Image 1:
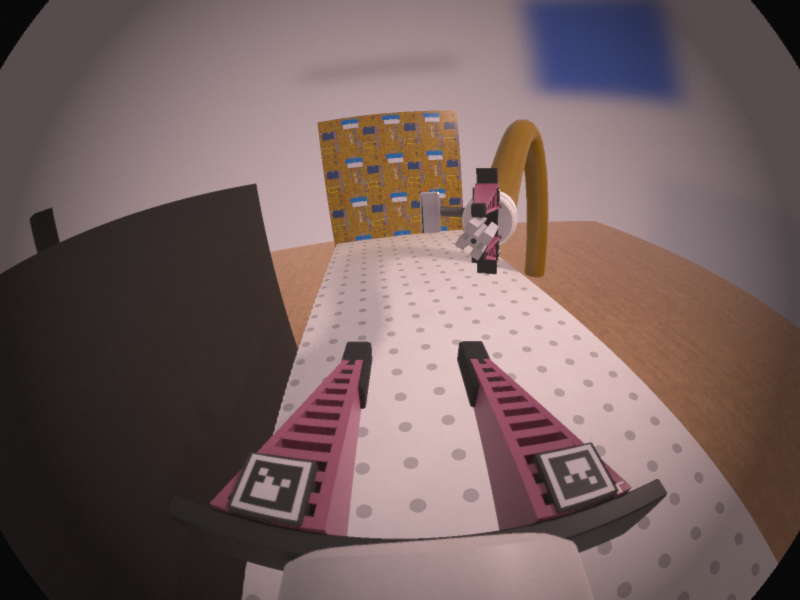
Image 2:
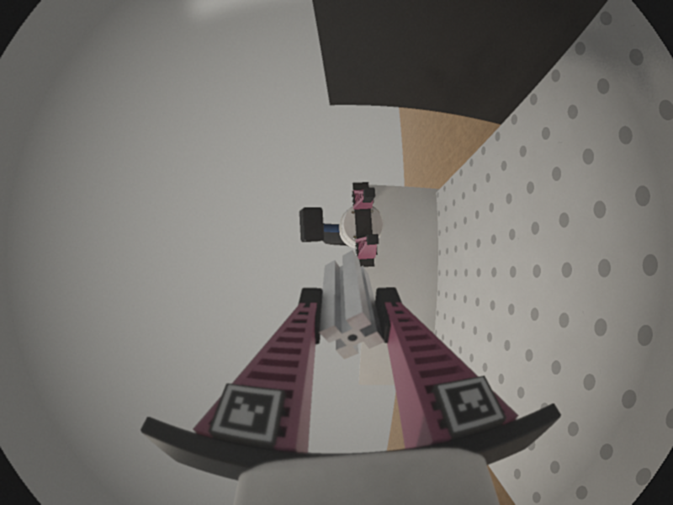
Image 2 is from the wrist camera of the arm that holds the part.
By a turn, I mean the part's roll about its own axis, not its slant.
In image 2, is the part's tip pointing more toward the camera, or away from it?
away

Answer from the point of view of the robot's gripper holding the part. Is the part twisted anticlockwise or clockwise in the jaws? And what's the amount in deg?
anticlockwise, 32°
